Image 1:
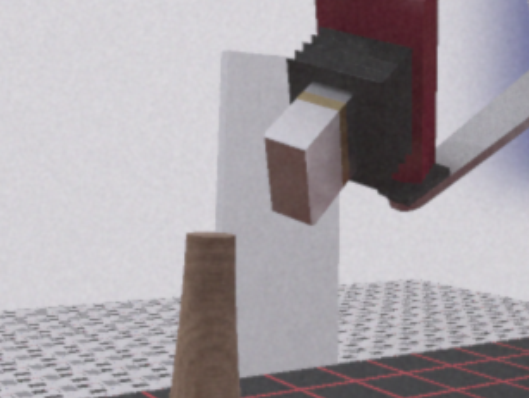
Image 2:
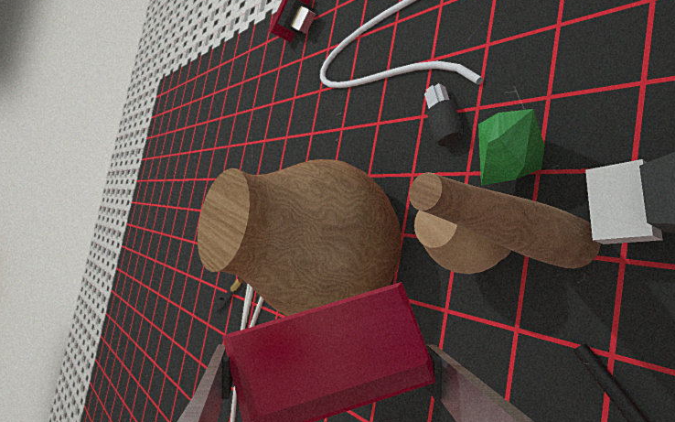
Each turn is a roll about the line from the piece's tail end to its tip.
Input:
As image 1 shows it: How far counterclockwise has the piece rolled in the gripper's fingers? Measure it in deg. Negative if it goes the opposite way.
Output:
-16
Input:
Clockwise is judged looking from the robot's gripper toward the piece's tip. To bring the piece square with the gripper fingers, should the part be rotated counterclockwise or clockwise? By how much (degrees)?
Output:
Clockwise, 16 deg
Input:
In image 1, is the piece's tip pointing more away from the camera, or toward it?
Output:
Toward
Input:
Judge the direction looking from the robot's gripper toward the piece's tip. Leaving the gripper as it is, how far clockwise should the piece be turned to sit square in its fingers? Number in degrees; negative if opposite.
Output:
+16
